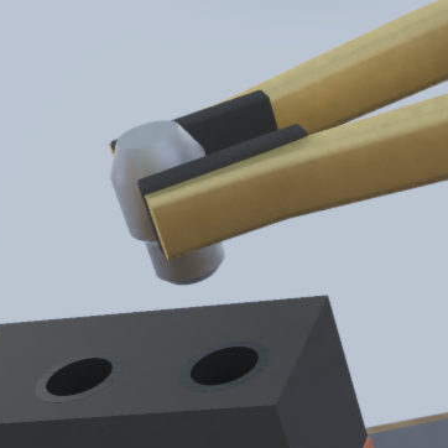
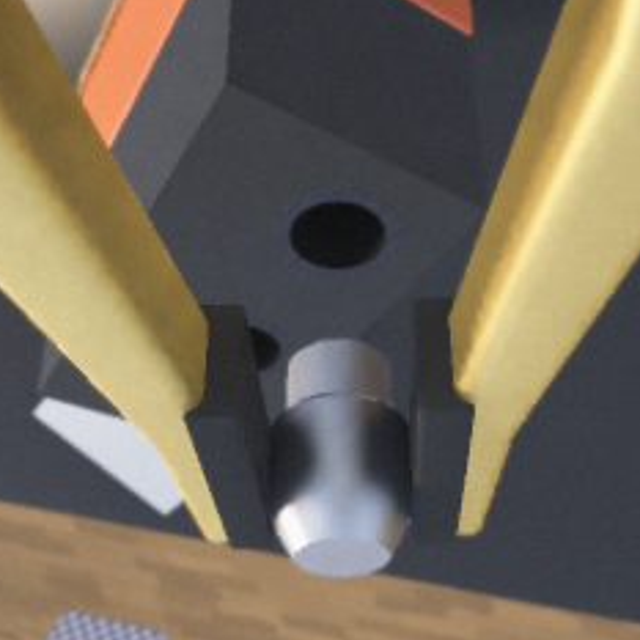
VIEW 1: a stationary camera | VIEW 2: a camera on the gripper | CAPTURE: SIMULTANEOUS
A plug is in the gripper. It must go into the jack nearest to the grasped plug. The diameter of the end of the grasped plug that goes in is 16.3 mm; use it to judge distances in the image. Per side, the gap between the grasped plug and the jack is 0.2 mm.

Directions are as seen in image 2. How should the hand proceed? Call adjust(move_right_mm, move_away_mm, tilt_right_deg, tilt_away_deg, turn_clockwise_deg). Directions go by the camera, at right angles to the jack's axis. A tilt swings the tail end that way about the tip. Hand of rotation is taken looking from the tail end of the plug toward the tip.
adjust(0.0, 0.0, 0, 0, 0)
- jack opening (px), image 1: (224, 365)
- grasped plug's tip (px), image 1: (193, 272)
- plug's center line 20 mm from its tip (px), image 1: (167, 194)
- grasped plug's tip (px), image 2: (339, 358)
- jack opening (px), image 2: (337, 236)
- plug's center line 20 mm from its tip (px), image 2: (340, 468)
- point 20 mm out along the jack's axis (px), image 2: (338, 331)
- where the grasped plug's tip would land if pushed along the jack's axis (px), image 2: (338, 236)
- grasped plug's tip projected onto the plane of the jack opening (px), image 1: (224, 365)
